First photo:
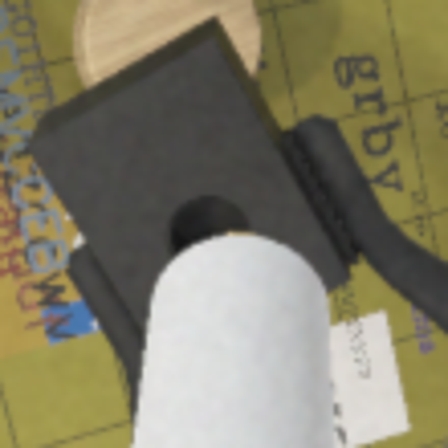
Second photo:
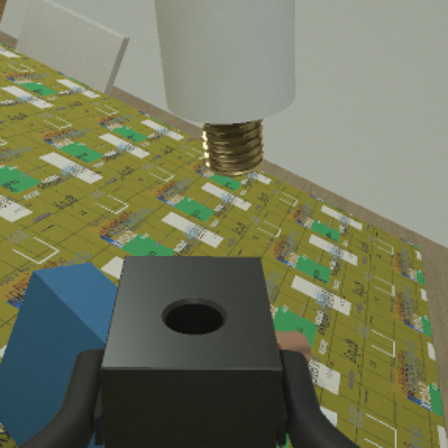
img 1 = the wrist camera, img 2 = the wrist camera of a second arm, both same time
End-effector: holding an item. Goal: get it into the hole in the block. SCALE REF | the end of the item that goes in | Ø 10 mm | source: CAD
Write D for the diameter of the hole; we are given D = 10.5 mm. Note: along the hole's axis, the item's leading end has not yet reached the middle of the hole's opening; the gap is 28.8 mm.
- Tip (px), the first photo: [241, 267]
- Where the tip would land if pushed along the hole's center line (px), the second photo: [229, 309]
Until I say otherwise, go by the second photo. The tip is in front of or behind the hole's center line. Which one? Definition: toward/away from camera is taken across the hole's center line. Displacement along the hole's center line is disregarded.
Behind
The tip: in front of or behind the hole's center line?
Behind
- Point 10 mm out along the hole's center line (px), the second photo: [195, 267]
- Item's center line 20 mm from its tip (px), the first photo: [238, 351]
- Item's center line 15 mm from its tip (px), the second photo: [229, 78]
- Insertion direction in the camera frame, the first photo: [0.00, -0.40, 0.92]
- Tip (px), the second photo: [234, 163]
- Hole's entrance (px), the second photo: [194, 315]
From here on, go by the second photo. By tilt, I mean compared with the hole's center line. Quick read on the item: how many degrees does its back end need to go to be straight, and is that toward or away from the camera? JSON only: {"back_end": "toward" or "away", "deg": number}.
{"back_end": "away", "deg": 8}
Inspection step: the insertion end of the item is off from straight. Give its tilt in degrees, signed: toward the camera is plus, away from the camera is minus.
-8°
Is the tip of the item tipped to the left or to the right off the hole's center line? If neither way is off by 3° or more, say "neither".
Right
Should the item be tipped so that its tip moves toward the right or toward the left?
Its tip should move toward the left.
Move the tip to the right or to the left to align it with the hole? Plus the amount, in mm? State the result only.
Left, 6.4 mm
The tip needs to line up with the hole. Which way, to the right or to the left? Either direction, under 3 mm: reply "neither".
Left
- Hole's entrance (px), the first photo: [208, 238]
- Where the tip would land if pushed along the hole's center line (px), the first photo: [242, 203]
